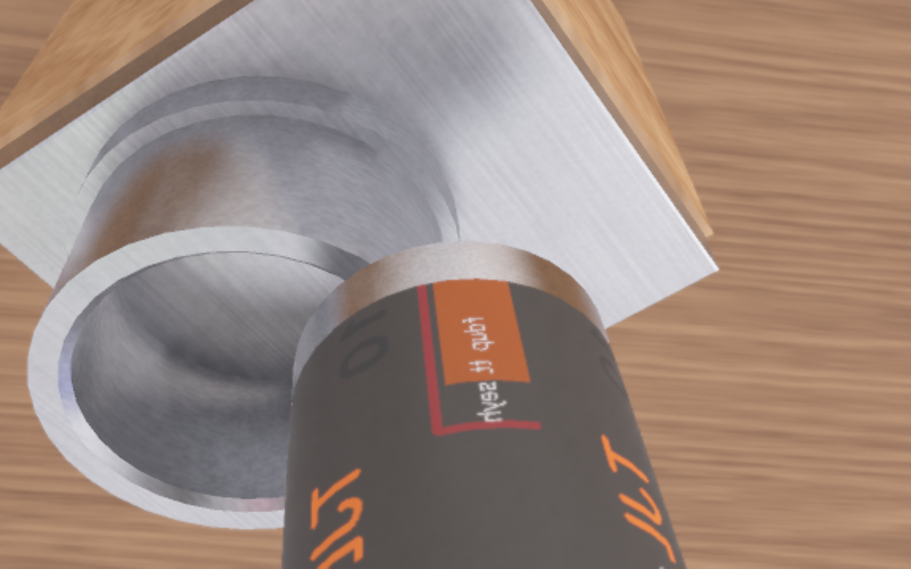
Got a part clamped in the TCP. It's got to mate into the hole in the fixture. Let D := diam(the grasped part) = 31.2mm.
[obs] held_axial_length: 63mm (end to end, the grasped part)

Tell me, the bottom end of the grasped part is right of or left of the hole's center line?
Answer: Right
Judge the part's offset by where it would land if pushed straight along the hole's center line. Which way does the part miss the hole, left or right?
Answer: right
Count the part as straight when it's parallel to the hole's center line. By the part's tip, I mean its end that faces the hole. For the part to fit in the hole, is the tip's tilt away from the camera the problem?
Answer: Yes
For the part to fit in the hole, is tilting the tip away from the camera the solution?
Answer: No
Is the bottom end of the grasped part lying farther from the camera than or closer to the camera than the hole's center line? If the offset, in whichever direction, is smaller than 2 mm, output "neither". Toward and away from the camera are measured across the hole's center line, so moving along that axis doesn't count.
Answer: Closer
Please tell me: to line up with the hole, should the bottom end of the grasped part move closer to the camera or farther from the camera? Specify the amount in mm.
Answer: Farther, 13.6 mm
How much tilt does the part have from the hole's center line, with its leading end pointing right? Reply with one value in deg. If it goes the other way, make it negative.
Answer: -3
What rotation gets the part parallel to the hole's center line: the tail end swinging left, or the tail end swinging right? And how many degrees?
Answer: Left, 3°
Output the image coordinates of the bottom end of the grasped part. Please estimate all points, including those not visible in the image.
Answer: [451, 355]
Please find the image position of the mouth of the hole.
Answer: [244, 393]
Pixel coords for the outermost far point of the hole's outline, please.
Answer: [243, 506]
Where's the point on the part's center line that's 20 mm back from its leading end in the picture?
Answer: [473, 518]
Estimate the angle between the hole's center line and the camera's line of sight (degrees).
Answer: 46°
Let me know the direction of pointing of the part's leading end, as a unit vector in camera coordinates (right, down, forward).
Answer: [-0.12, -0.47, 0.87]
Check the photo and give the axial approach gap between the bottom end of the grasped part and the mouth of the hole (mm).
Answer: 6.9 mm
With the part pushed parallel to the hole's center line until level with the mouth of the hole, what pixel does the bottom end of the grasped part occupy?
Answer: [448, 309]
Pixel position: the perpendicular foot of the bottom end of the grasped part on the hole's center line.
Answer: [235, 442]
